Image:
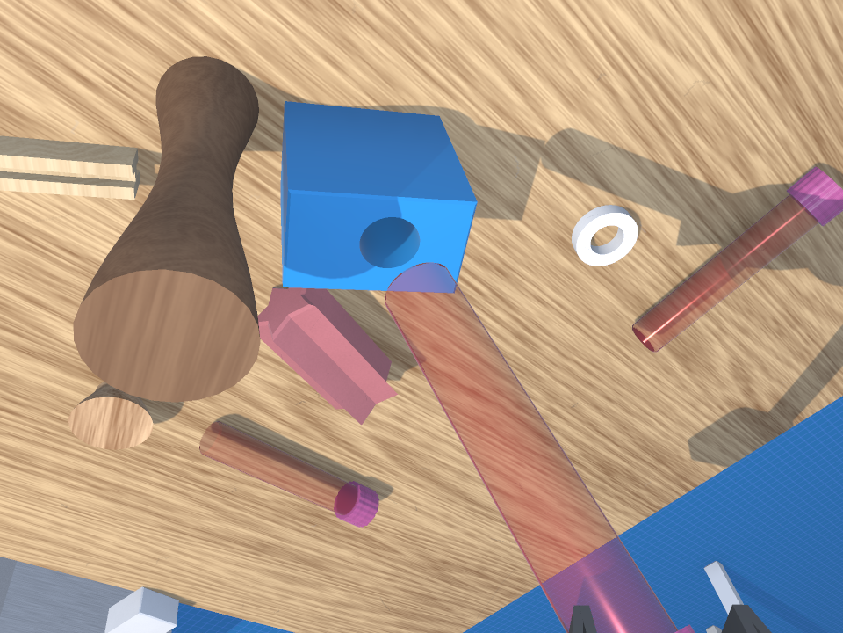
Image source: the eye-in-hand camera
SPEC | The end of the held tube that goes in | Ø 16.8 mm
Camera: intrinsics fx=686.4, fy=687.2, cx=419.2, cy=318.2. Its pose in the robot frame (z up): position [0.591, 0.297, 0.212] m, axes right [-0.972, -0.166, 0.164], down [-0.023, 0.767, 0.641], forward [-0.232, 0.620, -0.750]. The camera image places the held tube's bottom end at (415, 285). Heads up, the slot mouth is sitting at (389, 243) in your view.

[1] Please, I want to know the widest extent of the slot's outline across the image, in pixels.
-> 61 px
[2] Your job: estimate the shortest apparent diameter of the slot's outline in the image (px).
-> 50 px
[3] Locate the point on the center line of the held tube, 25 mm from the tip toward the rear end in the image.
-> (465, 368)
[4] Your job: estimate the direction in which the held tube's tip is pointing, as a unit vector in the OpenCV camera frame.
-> [-0.43, -0.74, 0.51]
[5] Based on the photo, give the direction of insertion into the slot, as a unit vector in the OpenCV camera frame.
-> [-0.16, -0.64, 0.75]
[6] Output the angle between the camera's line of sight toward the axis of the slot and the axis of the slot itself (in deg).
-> 35°
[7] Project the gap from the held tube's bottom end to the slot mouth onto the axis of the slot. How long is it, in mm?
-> 43.7 mm
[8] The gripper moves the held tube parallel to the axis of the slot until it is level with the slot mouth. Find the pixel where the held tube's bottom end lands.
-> (390, 191)
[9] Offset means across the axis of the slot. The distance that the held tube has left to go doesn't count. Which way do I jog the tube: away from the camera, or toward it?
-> away
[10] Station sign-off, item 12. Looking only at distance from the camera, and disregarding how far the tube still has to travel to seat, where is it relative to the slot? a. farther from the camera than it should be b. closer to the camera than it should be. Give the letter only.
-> b
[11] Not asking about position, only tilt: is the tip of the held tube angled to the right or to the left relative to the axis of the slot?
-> left
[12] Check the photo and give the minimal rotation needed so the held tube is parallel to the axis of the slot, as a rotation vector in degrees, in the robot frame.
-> [11, 19, 0]
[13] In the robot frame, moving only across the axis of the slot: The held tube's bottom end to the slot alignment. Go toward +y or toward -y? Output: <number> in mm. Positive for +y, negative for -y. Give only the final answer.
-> 17.3
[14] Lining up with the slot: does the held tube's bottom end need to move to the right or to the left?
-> left
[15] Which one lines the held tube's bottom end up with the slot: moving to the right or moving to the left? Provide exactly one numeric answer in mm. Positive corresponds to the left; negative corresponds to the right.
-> 3.9
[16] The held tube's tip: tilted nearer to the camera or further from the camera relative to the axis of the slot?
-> nearer
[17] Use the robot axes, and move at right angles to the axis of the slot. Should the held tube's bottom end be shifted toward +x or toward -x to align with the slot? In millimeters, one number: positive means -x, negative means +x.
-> 2.2
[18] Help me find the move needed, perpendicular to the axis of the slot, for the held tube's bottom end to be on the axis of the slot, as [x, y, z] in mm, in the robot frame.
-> [-2.2, 17.3, 0.0]
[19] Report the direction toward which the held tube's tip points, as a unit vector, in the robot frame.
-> [0.32, -0.18, -0.93]
